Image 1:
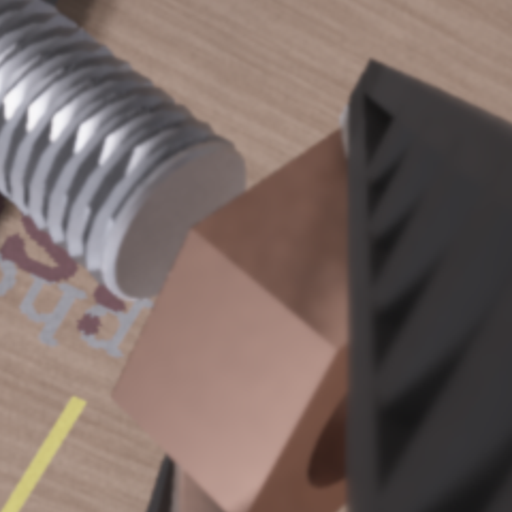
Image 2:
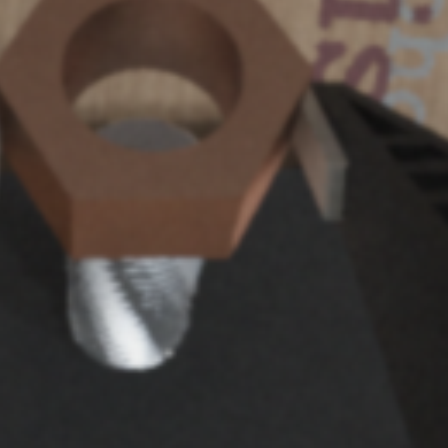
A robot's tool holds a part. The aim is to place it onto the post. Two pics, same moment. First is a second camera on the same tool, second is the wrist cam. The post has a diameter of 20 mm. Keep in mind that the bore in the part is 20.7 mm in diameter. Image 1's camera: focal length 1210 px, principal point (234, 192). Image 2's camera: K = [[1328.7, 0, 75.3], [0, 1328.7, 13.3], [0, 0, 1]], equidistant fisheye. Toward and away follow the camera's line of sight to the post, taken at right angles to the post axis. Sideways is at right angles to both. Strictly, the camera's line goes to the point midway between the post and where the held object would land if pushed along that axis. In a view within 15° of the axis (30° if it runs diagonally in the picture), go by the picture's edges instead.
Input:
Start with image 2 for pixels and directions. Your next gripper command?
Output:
It's lined up and straight, so push it straight on.
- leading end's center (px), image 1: (255, 288)
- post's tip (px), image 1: (182, 227)
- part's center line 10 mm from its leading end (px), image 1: (330, 351)
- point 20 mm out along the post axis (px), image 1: (326, 347)
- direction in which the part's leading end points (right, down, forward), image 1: [-0.69, -0.55, 0.47]
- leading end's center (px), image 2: (145, 141)
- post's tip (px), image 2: (142, 178)
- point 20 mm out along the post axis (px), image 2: (149, 103)
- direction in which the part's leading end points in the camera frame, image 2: [0.00, 0.55, 0.83]
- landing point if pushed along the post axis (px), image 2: (142, 179)
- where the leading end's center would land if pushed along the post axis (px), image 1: (182, 227)
